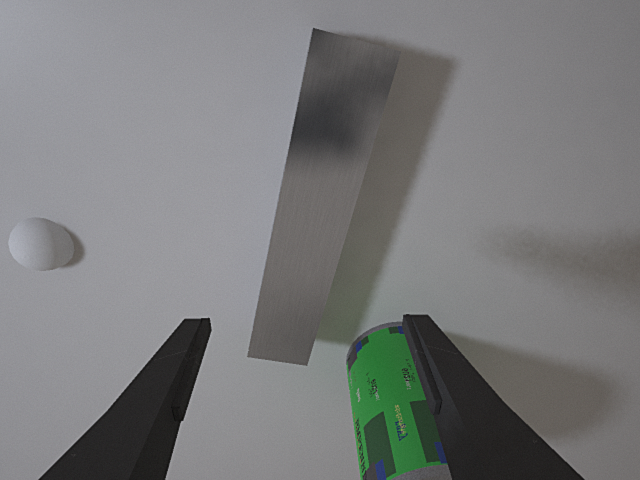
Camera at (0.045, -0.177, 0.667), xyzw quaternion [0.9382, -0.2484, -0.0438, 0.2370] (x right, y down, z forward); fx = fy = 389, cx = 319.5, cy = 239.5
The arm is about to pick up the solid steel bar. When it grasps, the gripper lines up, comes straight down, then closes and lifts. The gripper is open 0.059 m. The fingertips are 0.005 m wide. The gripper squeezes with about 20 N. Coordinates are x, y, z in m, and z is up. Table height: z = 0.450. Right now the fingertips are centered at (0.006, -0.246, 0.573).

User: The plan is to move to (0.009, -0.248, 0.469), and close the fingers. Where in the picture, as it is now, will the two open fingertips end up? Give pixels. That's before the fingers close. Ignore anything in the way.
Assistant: (257, 199) and (365, 198)

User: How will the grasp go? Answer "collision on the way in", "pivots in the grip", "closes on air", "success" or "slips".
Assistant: pivots in the grip
